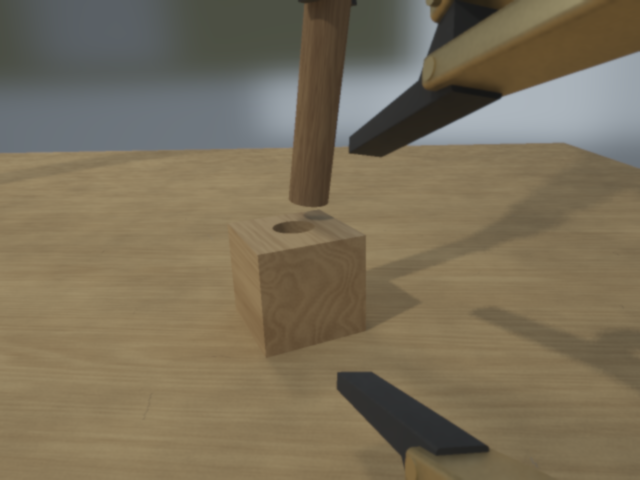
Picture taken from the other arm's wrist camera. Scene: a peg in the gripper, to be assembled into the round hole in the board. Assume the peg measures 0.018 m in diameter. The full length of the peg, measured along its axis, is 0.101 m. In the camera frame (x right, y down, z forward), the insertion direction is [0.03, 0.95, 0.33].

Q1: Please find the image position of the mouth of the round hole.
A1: x=293, y=227
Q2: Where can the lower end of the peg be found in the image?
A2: x=308, y=200
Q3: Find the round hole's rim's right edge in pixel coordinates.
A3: x=314, y=226
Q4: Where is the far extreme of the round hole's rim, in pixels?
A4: x=293, y=220
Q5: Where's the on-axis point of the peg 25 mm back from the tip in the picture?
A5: x=313, y=145
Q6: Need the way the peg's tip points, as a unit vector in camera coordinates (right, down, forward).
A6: [-0.10, 0.92, 0.38]
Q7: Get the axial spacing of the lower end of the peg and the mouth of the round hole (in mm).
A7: 8.2
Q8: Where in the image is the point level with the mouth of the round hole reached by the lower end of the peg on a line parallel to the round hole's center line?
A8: x=309, y=217
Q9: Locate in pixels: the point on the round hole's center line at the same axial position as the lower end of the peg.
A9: x=292, y=208
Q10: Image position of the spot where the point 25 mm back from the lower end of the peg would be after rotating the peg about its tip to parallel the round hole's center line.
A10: x=306, y=144
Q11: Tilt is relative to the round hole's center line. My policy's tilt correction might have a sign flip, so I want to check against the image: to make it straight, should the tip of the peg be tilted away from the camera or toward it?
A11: The tip should be tilted toward the camera.
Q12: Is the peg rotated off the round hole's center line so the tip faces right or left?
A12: Left
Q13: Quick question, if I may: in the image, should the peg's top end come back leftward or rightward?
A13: It should come back 8° leftward.
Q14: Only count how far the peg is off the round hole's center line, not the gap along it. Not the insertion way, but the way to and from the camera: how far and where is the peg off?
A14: 12.9 mm too far from the camera
